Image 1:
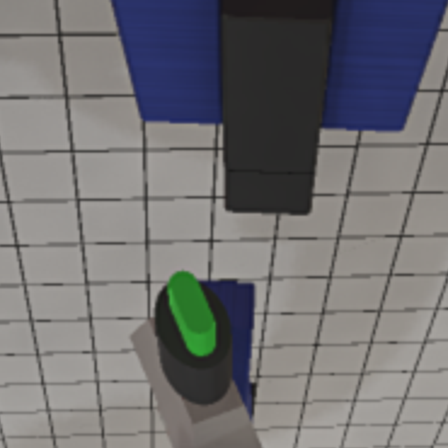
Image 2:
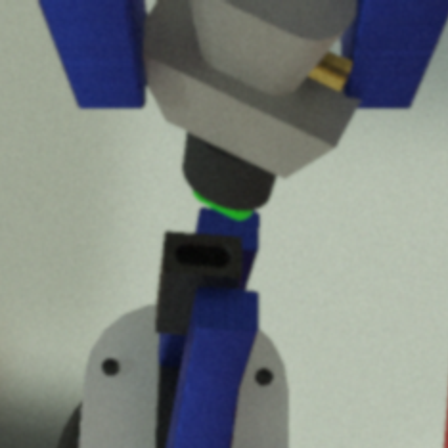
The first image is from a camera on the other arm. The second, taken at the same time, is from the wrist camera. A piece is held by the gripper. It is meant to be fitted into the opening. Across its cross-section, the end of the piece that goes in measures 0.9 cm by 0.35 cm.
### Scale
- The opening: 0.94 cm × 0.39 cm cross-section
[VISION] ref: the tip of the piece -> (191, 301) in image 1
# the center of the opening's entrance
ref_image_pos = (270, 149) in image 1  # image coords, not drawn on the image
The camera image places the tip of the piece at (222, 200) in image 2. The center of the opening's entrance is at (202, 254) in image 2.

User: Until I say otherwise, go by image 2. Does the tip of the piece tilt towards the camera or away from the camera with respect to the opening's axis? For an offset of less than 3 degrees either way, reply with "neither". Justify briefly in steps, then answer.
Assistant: If it were straight, the piece would be seen about 34° from end-on
It's seen about 34° from end-on
Its back end leans 34 - 34 = 0°
Answer: neither
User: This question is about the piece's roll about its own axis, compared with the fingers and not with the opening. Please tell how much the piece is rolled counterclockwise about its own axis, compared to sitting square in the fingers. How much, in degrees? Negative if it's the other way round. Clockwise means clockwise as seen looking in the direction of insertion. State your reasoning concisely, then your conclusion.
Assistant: Across its tip, its midline runs from (194, 187) to (249, 214)
Square in the fingers, that would run from (191, 198) to (252, 203)
So it's rolled about 25° clockwise
Answer: -25
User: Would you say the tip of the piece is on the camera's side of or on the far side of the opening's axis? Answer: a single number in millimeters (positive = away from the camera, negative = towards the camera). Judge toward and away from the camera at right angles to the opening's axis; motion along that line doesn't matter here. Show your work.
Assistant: Image 2: tip at (222, 200), opening at (202, 254)
Image 1: tip at (191, 301), opening at (270, 149)
Let g be the gap along the axis, d the offset away from image 2's camera, and s the offset to the right in image 2
s ≈ 1.2 mm
In image 2 it looks 7.5 mm out along the axis: 0.51 g + 0.86 d - 0.01 s = 7.5
In image 1 it looks 16.9 mm out along the axis: 0.59 g - 0.13 d - 0.8 s = 16.9
Solving: g = 28.5 mm, d = -8.2 mm
Answer: -8.2
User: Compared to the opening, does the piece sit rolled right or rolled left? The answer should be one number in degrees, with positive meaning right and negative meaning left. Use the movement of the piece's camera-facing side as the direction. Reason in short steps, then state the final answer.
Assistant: Across its tip, its midline runs from (194, 187) to (249, 214)
Matched to the opening, that would run from (191, 198) to (252, 203)
So it's rolled about 25° left
Answer: -25
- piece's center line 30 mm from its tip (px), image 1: (198, 407)
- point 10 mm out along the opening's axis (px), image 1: (267, 211)
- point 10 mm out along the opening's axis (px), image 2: (209, 222)
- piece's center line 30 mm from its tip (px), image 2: (256, 40)
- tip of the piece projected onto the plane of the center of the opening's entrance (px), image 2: (200, 298)
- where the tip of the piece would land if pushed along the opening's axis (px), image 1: (180, 147)
